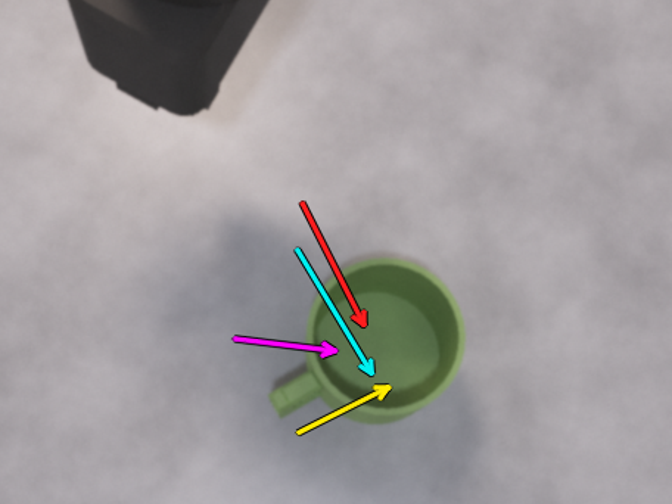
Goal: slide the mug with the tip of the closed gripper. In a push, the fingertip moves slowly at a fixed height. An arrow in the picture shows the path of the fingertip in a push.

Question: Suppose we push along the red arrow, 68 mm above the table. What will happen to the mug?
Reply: It slides along with almost no turn.
